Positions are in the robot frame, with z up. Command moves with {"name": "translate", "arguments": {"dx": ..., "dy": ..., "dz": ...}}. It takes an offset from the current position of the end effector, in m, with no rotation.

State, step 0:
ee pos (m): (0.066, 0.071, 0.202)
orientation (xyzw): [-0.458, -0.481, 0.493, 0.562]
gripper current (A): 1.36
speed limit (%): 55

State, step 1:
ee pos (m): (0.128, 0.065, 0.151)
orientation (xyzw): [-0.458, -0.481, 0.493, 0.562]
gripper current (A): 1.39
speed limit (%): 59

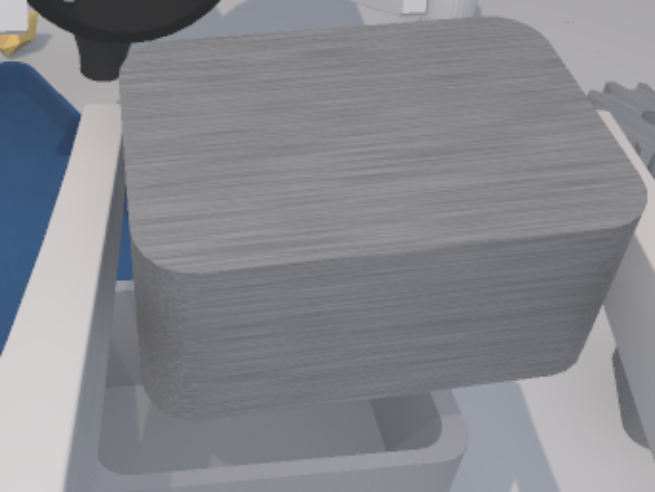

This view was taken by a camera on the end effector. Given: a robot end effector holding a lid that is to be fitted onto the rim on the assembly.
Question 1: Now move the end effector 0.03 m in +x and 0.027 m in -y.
{"name": "translate", "arguments": {"dx": 0.030, "dy": -0.027, "dz": 0.000}}

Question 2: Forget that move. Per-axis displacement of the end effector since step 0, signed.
(0.062, -0.006, -0.051)
